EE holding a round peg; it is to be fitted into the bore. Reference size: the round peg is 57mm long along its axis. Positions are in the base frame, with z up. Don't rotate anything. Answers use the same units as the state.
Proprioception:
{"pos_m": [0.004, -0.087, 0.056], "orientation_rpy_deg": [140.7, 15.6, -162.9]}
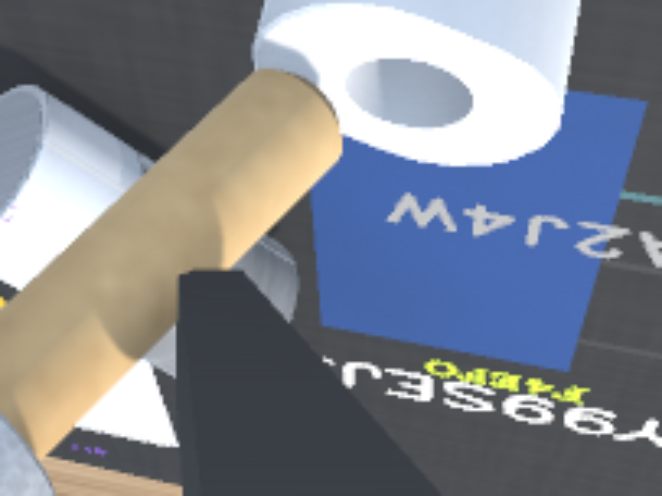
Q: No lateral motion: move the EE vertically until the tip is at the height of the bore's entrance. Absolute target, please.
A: [0.004, -0.087, 0.054]
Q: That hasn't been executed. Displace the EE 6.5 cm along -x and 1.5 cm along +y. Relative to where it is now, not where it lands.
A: [-0.065, 0.015, 0.000]
